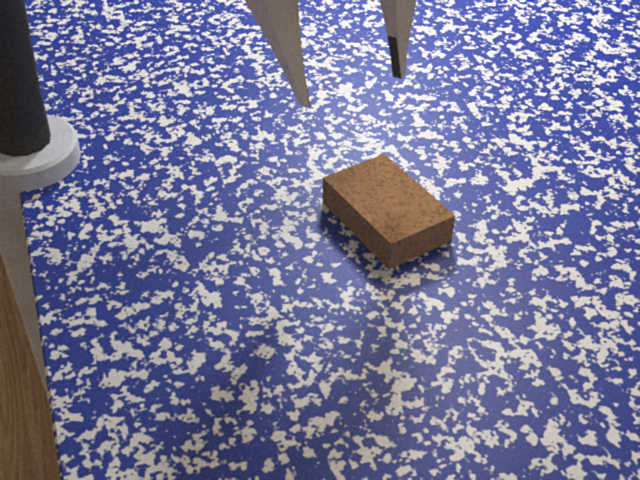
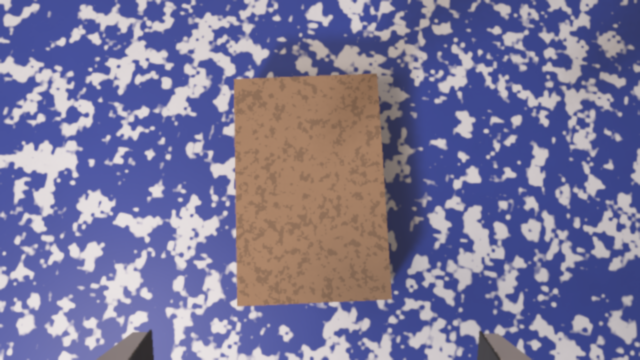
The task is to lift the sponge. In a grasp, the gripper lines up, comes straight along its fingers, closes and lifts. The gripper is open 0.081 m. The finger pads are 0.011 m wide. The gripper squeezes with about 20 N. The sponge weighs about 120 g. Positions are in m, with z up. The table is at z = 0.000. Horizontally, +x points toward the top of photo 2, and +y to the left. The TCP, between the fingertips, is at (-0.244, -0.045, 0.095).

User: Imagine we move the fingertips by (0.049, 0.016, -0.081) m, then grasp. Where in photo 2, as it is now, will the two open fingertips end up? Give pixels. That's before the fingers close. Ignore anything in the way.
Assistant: (186, 195) and (372, 196)

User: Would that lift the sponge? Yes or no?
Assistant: No
